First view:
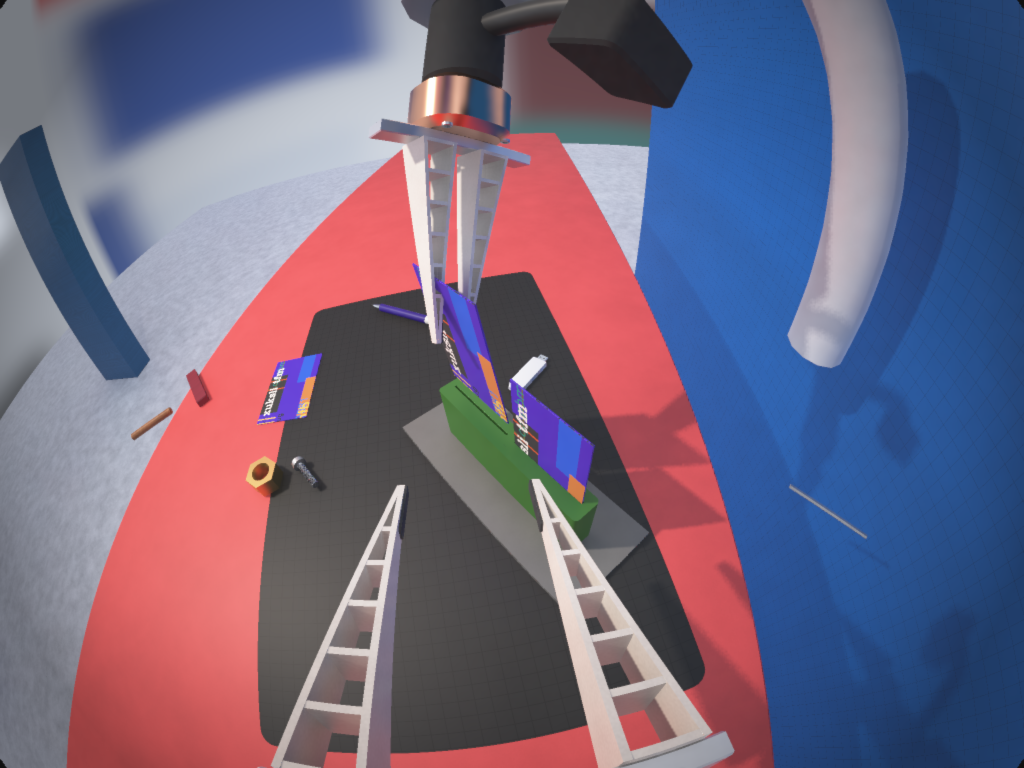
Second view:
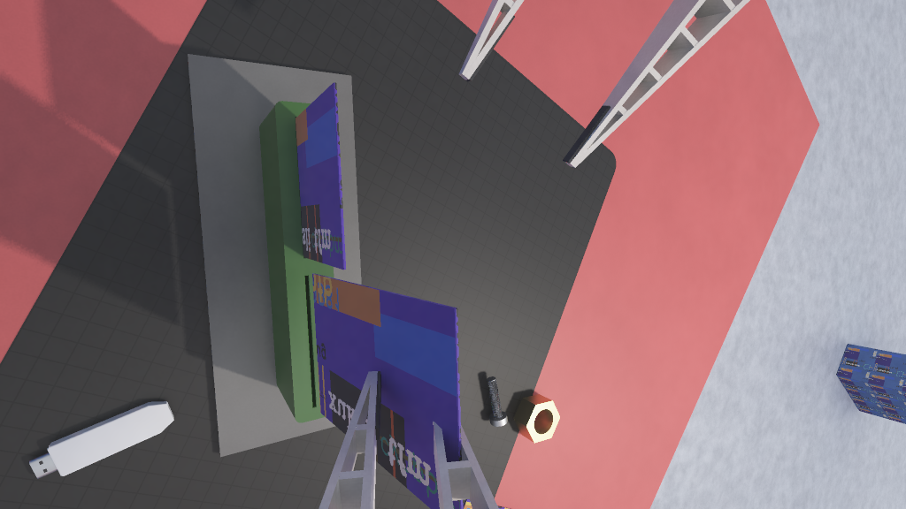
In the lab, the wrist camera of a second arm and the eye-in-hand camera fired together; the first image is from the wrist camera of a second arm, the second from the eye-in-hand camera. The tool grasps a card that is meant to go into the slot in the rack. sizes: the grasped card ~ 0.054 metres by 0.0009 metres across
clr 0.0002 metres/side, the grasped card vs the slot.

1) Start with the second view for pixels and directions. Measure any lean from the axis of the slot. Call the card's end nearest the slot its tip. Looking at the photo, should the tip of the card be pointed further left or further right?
It should be pointed further right.
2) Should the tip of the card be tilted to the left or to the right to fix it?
The tip should be tilted to the right.
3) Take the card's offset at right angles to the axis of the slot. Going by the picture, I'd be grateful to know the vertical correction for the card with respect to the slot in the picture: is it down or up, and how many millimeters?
Down, 2.3 mm
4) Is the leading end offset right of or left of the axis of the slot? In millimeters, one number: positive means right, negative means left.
-0.2
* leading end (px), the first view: (480, 397)
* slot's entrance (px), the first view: (479, 408)
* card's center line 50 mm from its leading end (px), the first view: (459, 338)
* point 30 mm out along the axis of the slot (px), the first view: (474, 374)
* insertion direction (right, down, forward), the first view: [0.05, 0.70, 0.71]
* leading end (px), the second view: (317, 343)
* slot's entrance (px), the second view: (310, 342)
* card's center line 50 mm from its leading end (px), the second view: (382, 380)
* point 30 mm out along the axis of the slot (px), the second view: (331, 362)
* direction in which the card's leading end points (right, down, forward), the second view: [-0.62, -0.06, 0.78]
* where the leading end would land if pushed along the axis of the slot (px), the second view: (309, 336)
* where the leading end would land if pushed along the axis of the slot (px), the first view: (482, 410)
